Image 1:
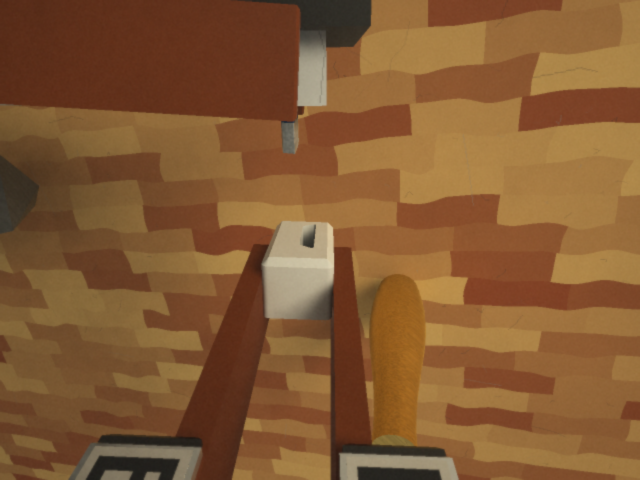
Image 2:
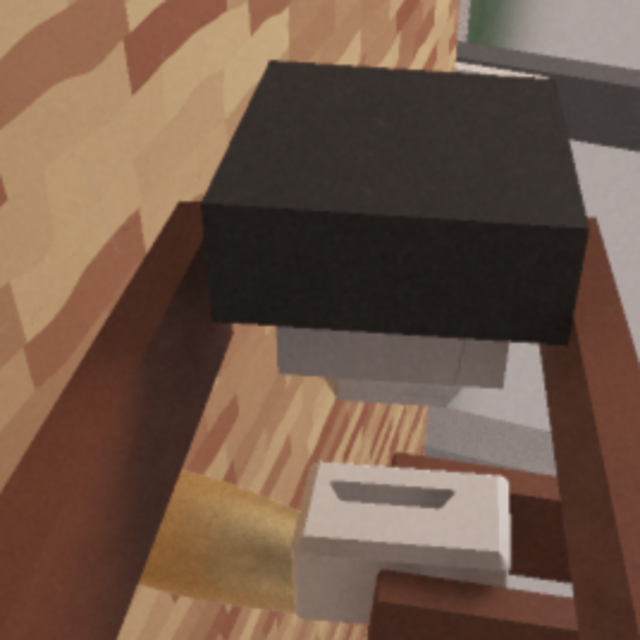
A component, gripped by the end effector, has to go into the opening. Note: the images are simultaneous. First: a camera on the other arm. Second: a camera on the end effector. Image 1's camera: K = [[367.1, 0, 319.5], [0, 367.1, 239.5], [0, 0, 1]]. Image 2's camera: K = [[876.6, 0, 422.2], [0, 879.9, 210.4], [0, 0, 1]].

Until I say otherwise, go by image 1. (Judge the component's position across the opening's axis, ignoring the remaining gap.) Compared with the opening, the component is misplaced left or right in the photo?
Left
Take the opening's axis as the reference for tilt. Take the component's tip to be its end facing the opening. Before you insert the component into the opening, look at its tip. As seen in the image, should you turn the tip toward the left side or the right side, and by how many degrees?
The left side, 2 degrees
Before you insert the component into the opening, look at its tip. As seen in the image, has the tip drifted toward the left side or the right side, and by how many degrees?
The right side, 2 degrees
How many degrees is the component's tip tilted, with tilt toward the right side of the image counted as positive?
2°
